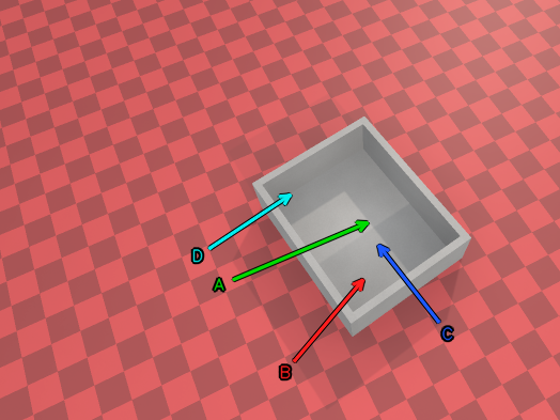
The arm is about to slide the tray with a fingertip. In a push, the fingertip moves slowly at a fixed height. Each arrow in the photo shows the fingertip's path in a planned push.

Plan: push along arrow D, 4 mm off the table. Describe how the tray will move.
It slides, and turns clockwise by about 15° (seen from above).
